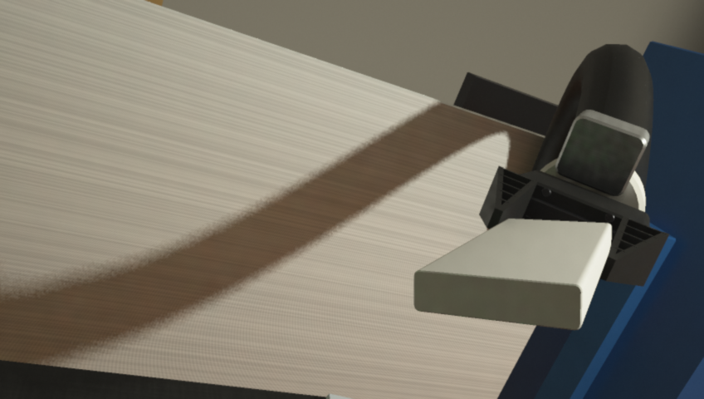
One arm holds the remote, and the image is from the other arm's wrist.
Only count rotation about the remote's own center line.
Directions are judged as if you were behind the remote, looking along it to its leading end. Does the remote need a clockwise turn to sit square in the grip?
No
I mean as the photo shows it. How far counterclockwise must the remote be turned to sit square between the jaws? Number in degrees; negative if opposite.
-21
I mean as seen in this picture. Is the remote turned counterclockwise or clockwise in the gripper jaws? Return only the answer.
Counterclockwise
